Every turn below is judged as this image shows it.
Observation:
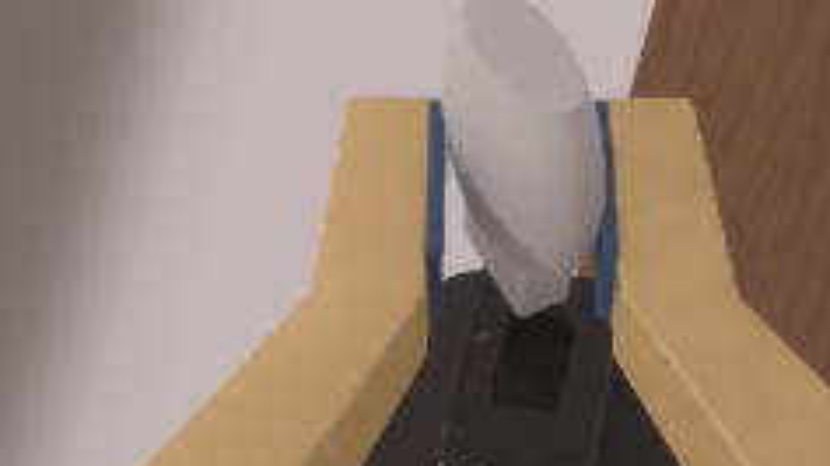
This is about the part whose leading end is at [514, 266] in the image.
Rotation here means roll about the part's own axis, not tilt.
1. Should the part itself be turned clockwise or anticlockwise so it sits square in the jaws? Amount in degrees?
Clockwise, 27°
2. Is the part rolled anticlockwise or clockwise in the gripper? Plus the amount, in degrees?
Anticlockwise, 27°
